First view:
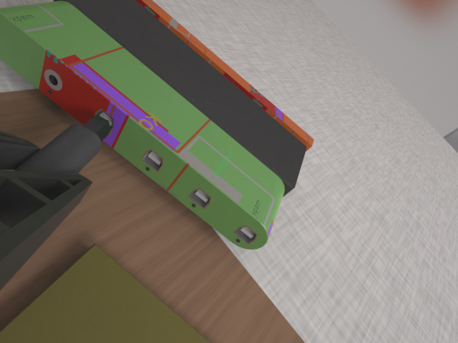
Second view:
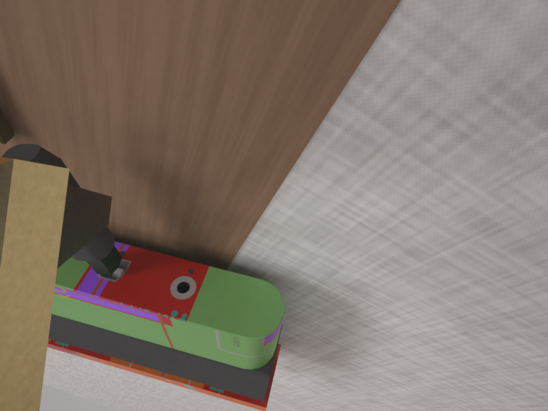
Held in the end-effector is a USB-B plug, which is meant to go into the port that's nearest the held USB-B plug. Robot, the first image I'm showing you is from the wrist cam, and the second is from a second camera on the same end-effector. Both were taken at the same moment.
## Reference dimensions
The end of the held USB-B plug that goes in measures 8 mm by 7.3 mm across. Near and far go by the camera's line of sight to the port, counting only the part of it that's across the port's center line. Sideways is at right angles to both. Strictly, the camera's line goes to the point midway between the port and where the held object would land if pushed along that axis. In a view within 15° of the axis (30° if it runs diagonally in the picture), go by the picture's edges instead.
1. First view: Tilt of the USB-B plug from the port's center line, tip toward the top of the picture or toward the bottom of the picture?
up
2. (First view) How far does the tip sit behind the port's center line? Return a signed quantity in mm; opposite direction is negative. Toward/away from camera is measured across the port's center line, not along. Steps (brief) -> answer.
The first view: tip at (101, 123), port at (104, 120)
The second view: tip at (108, 265), port at (113, 268)
Let g be the gap along the axis, d the offset away from the first view's camera, and s the offset downward in the first view
s ≈ 0.5 mm
In the first view it looks 1.6 mm out along the axis: 0.75 g + 0.66 d = 1.6
In the second view it looks -0.9 mm across the axis (right is positive): 0.97 d - 0.26 s = -0.9
Solving: g = 2.8 mm, d = -0.8 mm
=> -0.8
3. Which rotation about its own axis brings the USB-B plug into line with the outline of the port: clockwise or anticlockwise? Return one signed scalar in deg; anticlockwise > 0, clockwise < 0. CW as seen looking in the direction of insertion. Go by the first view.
-8
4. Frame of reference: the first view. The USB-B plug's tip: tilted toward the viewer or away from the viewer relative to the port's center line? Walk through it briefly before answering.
If it were straight, the USB-B plug would be seen about 49° from end-on
It's seen about 46° from end-on
Its back end leans 49 - 46 = 3° toward the viewer, so its tip points away from the viewer
=> away
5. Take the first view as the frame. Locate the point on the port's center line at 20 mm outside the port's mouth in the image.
(70, 141)
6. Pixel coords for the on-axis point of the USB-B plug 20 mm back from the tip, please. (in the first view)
(73, 149)
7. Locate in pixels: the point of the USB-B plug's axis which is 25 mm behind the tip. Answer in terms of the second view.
(75, 223)
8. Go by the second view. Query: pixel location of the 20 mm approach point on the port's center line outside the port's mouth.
(96, 238)
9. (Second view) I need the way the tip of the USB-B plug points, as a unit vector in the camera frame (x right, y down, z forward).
[0.06, 0.65, 0.76]
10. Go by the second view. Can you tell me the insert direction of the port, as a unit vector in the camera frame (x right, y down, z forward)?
[-0.08, 0.63, 0.78]
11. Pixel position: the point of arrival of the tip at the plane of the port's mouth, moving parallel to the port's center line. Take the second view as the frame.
(110, 269)
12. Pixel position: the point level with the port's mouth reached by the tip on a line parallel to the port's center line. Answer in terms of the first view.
(106, 121)
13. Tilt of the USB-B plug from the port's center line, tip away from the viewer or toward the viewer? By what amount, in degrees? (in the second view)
6° toward
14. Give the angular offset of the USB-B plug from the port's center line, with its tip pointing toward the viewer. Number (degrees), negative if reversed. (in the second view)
6
